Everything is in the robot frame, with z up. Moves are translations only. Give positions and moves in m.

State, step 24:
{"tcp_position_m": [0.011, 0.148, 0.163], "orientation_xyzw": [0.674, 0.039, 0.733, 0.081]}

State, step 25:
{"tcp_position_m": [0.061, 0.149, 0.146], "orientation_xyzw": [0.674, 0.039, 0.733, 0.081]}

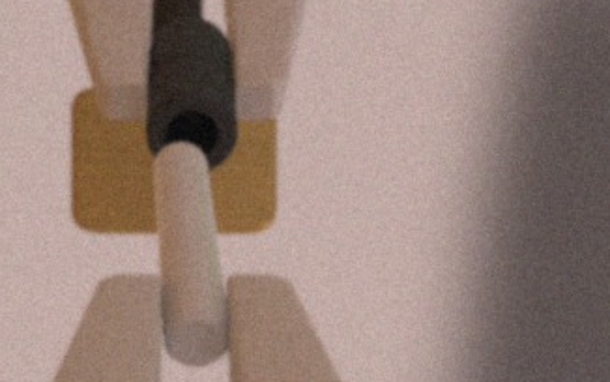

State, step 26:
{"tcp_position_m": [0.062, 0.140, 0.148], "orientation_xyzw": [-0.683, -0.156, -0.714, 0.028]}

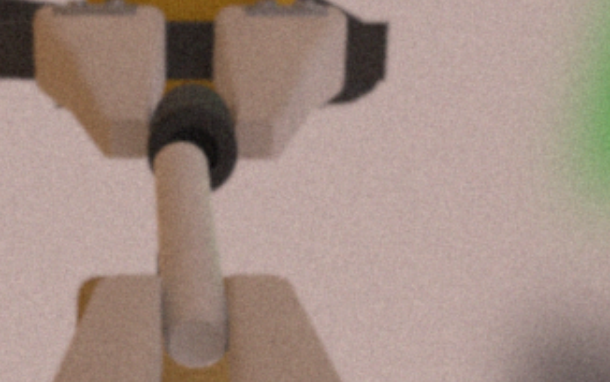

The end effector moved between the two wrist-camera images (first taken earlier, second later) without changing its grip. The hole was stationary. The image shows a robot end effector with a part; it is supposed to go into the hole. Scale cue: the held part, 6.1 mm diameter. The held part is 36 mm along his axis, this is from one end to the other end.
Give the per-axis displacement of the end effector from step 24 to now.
[0.051, -0.008, -0.015]

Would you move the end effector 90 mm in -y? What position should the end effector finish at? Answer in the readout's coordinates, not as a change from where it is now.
[0.062, 0.050, 0.148]

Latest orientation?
[-0.683, -0.156, -0.714, 0.028]
